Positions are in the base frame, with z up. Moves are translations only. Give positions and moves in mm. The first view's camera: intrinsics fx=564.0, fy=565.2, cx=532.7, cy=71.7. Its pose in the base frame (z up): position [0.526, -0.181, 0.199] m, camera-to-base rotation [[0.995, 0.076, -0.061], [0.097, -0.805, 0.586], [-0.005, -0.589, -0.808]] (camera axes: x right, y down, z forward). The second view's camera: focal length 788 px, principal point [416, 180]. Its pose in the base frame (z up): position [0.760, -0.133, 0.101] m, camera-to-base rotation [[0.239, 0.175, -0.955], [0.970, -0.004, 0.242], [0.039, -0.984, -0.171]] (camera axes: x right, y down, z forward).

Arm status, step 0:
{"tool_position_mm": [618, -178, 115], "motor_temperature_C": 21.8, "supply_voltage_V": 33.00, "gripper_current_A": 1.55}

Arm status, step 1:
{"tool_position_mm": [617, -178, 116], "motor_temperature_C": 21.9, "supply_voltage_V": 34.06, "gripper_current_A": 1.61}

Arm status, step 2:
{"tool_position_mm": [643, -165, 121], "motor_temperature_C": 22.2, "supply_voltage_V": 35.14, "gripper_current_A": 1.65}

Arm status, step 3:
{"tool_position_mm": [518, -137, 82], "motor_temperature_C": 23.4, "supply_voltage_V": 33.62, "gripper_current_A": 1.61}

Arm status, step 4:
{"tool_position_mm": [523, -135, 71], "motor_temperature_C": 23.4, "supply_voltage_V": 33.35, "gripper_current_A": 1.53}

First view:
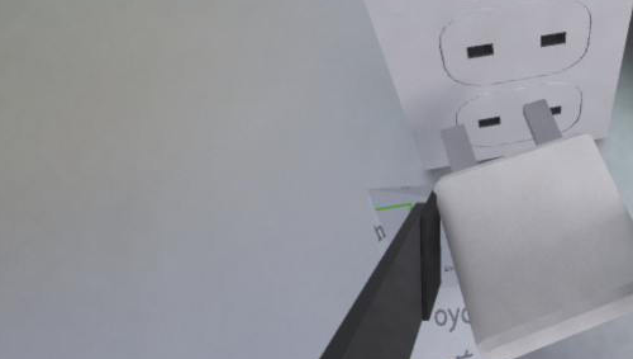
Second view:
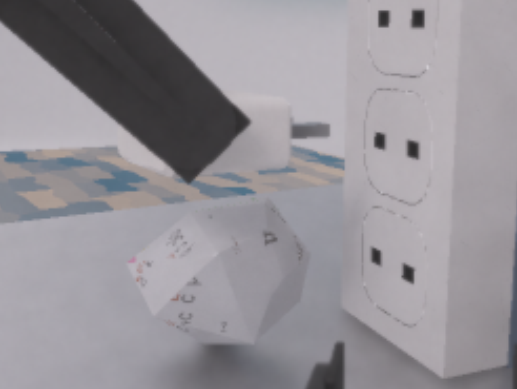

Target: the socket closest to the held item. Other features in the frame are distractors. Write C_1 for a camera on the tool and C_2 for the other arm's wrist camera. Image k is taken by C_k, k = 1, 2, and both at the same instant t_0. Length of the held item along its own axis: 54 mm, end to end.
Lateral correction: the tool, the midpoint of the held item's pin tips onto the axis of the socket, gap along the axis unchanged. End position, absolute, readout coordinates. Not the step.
[533, -132, 65]

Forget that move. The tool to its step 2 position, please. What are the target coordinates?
[643, -165, 121]

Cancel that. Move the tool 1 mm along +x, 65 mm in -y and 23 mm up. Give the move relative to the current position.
[1, -65, 23]

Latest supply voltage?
33.35 V
